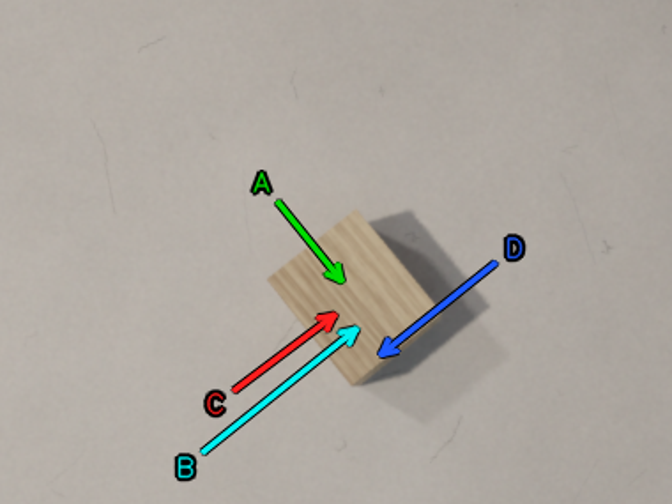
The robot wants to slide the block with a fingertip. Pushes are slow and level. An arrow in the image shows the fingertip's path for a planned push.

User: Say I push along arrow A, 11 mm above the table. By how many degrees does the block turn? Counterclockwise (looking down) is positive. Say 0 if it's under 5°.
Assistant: 0
